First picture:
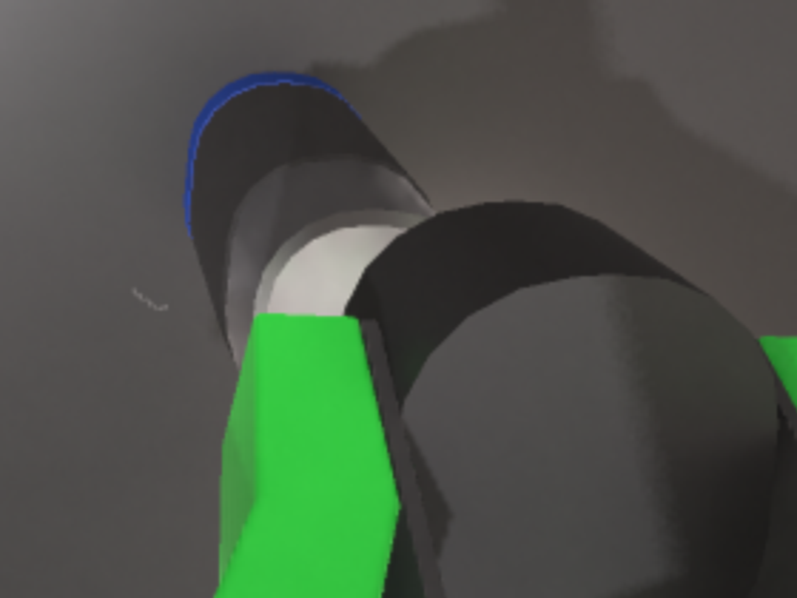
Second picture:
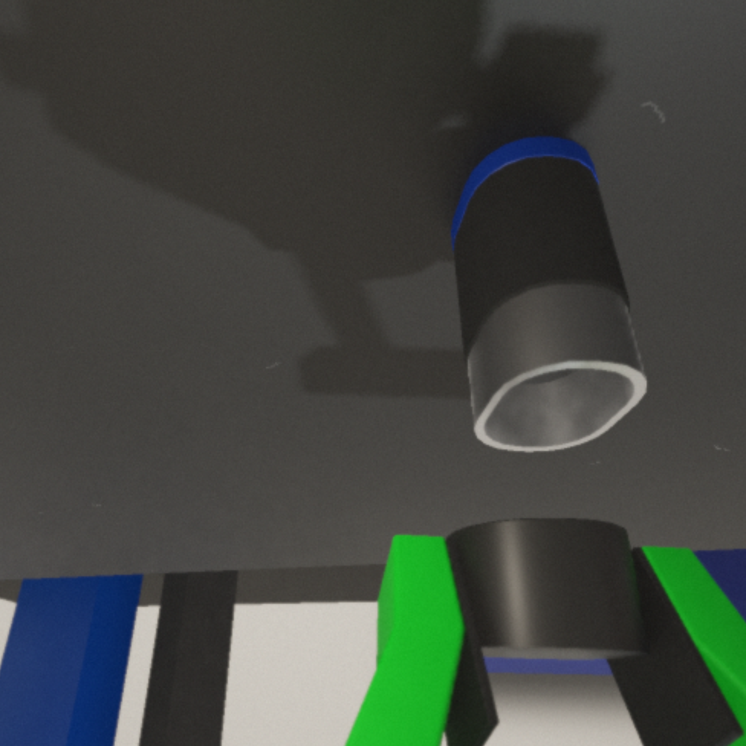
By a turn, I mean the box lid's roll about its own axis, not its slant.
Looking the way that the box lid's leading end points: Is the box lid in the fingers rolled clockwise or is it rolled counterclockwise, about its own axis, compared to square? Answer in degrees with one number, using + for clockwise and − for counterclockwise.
-7
